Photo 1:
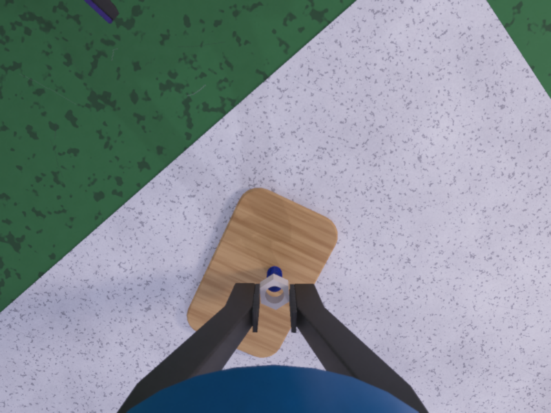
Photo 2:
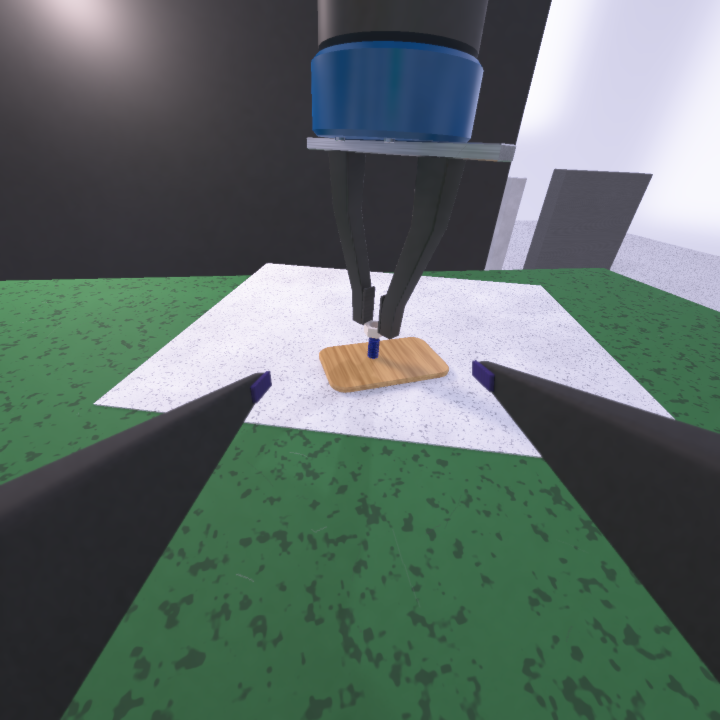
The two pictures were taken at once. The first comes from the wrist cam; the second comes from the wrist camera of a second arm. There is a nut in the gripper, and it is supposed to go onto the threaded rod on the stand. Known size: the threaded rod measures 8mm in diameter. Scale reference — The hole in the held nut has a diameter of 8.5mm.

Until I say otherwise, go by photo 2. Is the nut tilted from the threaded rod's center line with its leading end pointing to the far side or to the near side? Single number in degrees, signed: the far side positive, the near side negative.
0.2
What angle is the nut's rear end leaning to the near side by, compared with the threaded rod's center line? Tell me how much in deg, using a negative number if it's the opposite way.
0.2
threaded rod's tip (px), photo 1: (274, 284)
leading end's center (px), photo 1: (274, 288)
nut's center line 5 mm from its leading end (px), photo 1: (274, 293)
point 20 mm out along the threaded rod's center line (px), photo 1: (274, 304)
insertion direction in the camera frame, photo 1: [0.00, -0.24, 0.97]
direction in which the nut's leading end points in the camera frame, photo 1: [0.01, -0.24, 0.97]
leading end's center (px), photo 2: (374, 333)
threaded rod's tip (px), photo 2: (374, 338)
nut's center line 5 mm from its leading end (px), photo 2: (374, 327)
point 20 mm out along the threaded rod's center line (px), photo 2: (376, 312)
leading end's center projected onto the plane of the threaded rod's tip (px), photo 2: (374, 338)
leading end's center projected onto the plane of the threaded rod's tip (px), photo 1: (274, 284)
